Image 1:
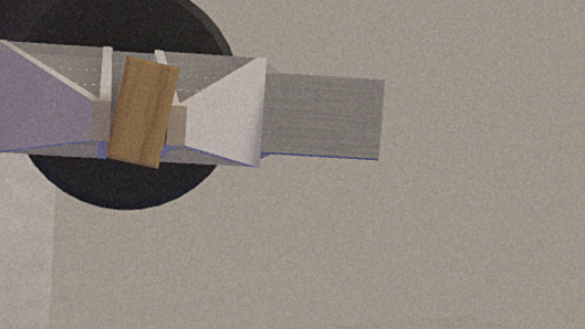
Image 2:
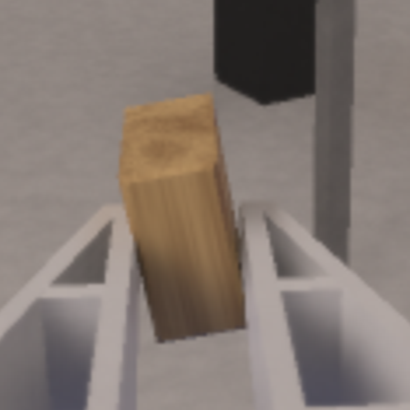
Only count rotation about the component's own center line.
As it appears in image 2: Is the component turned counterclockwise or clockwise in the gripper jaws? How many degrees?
Counterclockwise, 9°
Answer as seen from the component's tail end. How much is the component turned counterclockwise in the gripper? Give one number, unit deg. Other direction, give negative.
+9
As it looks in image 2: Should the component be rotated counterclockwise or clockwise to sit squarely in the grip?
Clockwise
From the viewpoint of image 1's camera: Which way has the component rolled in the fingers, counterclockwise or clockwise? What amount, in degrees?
Clockwise, 9°
